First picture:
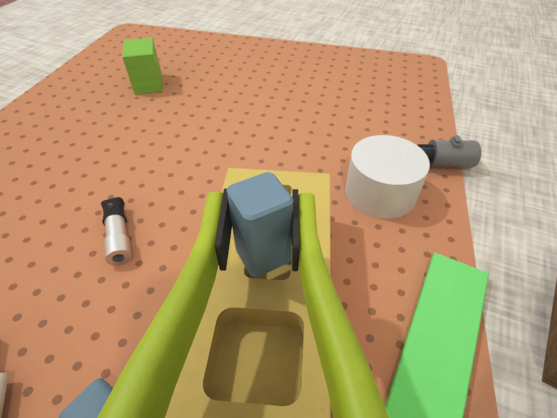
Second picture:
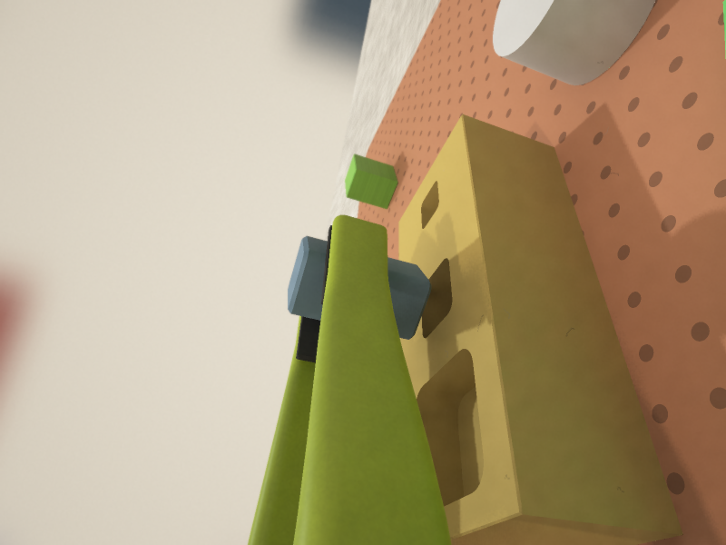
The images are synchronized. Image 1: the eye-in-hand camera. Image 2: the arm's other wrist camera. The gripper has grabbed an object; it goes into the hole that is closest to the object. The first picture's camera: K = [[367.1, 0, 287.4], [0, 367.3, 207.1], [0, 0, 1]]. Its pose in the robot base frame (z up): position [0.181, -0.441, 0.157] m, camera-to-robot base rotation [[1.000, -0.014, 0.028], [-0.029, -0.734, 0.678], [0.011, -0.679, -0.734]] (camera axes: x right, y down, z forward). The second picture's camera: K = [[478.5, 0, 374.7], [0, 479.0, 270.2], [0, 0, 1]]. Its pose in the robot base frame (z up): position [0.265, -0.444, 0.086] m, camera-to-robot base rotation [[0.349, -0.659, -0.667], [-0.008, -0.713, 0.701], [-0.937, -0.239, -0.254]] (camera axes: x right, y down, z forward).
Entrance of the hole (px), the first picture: [268, 259]
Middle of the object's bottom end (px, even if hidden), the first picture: [263, 254]
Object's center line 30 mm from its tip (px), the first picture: [260, 200]
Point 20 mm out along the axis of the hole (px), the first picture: [267, 227]
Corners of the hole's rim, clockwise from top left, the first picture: [249, 239], [292, 242], [289, 280], [242, 277]
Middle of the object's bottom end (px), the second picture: [415, 301]
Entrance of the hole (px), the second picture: [435, 298]
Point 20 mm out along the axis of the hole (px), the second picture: [367, 281]
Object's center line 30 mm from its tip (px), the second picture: [309, 276]
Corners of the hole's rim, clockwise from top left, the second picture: [448, 253], [453, 308], [422, 342], [420, 289]
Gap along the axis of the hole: 5 mm
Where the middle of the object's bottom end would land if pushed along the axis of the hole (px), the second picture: [432, 306]
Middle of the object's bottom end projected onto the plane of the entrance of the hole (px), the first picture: [264, 262]
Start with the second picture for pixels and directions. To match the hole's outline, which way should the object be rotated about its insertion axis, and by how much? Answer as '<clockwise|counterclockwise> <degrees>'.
clockwise 34
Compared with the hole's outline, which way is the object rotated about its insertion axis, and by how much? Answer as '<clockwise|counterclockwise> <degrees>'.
counterclockwise 34
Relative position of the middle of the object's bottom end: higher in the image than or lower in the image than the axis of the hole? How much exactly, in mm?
Lower, 2 mm
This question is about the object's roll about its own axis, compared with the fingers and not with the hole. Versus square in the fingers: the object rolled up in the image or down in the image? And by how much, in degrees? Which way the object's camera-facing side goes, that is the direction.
Up, 30 degrees
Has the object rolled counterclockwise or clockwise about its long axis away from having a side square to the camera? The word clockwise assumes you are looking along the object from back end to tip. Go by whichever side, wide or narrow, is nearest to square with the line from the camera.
Clockwise
